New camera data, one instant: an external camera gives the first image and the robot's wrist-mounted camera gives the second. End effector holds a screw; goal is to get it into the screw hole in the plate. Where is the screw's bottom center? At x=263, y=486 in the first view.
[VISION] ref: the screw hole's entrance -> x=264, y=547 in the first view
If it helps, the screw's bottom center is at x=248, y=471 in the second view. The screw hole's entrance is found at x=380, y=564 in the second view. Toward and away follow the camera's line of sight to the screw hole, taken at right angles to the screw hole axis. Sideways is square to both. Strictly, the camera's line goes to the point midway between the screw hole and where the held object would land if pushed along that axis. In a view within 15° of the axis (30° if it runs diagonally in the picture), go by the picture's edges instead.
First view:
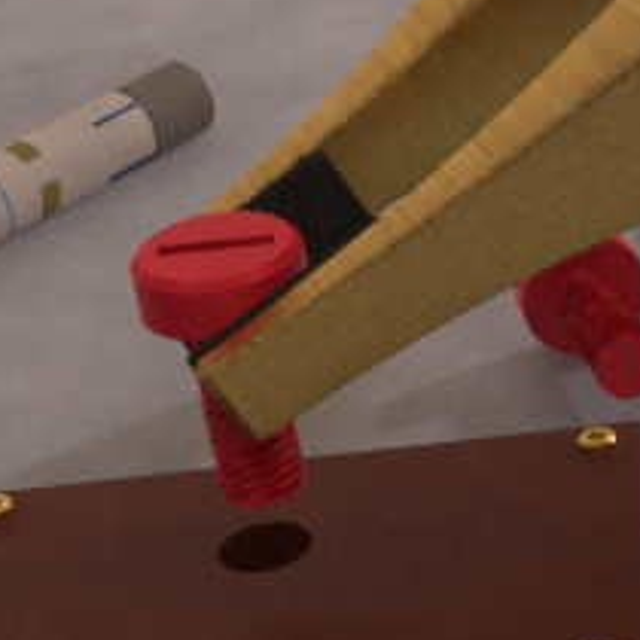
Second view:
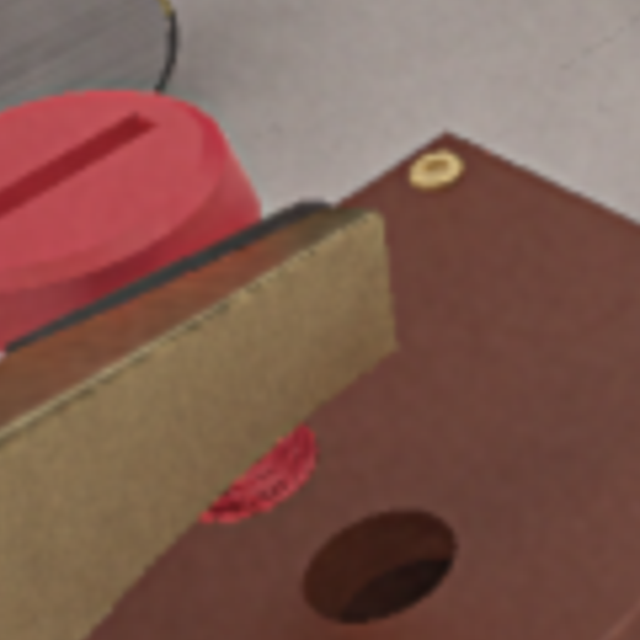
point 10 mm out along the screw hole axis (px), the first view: x=249, y=475
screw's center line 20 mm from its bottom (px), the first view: x=233, y=334
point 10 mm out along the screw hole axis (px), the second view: x=335, y=490
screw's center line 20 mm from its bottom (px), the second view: x=129, y=294
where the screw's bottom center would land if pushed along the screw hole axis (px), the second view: x=304, y=558
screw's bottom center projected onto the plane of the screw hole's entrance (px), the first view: x=281, y=570
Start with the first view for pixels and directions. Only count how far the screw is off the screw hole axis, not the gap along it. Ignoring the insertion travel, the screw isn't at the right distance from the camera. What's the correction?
Move it farther from the camera.
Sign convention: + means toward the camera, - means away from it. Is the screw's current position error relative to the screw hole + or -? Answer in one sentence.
The error is +.
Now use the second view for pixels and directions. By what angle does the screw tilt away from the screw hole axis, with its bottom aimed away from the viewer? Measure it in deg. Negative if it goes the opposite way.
0
